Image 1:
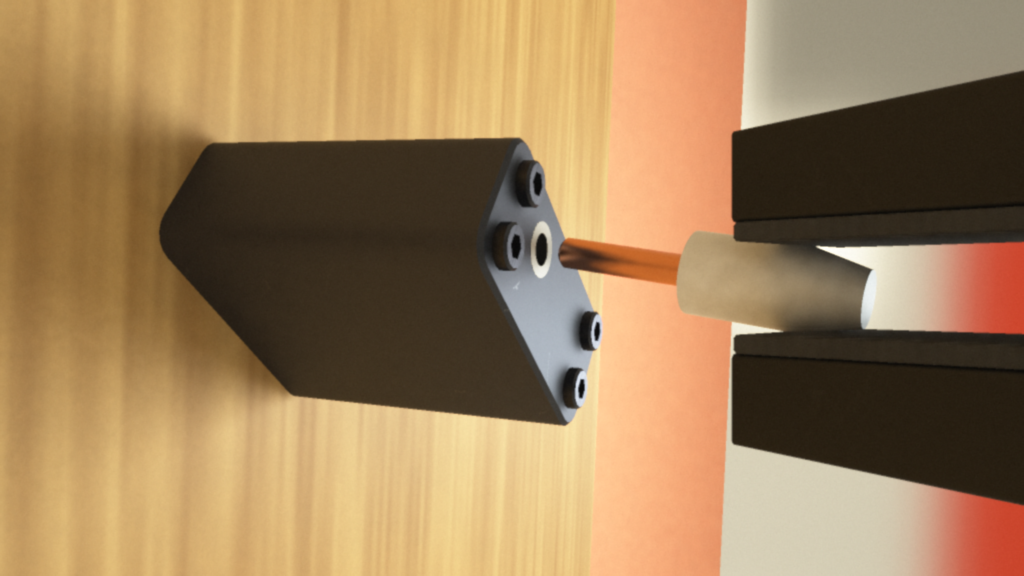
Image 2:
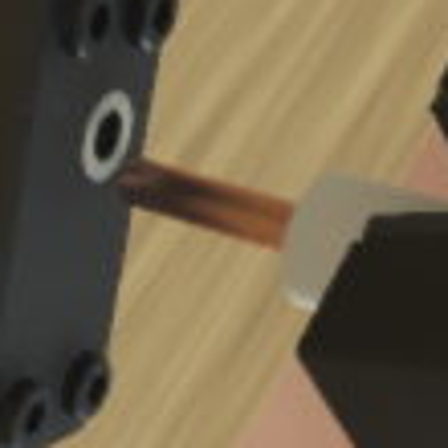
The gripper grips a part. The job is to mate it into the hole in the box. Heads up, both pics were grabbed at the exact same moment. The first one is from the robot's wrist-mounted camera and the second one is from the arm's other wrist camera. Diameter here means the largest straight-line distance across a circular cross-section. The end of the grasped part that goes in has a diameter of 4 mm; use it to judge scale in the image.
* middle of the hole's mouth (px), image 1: (541, 249)
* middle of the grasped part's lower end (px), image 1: (563, 252)
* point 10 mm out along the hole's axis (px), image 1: (616, 252)
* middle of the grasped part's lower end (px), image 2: (130, 179)
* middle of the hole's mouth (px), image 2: (107, 136)
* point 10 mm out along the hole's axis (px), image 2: (220, 168)
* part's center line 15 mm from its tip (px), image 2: (287, 228)
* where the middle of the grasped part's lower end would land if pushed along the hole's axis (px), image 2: (115, 175)
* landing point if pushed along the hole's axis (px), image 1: (553, 251)
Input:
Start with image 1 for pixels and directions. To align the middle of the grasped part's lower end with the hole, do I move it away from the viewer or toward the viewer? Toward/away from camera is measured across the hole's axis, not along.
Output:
toward
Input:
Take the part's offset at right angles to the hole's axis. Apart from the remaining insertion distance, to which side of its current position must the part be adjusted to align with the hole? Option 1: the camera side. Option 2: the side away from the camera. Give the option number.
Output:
1
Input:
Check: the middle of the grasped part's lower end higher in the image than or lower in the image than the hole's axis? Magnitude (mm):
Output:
lower, 0.2 mm
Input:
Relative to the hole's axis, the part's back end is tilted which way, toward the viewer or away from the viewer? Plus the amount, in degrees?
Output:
toward, 8 deg
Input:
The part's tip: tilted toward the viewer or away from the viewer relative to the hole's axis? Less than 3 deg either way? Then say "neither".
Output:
away
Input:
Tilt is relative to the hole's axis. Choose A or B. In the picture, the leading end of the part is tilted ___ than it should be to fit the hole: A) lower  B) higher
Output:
B
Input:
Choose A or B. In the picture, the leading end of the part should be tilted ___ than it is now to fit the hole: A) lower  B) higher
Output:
A
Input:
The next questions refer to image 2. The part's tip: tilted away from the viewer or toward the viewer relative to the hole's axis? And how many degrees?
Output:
away, 10 deg
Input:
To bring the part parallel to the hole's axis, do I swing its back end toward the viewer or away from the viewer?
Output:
away
